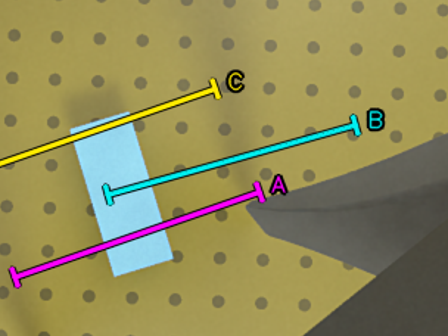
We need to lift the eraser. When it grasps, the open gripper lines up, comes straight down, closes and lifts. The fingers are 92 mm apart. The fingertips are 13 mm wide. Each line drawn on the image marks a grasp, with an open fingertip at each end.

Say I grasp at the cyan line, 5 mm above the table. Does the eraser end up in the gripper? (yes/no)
no
